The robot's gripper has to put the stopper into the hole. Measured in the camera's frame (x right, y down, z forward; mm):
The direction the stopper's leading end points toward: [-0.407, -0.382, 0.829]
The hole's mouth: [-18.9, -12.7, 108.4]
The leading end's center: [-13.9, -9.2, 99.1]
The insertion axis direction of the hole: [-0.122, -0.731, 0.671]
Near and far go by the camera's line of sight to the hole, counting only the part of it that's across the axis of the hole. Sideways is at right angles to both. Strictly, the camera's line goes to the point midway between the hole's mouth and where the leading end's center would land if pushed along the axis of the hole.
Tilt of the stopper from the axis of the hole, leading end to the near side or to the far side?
Far side

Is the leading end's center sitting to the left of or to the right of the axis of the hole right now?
Right

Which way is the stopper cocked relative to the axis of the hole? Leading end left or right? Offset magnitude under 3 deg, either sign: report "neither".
Left

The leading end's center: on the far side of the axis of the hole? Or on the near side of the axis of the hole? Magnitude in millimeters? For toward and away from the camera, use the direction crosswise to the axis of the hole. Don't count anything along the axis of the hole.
5 mm to the near side
